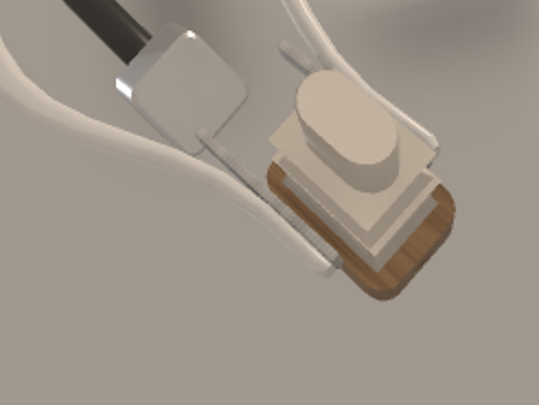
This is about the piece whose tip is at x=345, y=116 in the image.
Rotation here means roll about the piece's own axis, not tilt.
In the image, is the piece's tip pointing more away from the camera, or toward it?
toward
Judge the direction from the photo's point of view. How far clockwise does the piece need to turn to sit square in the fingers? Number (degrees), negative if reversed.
0
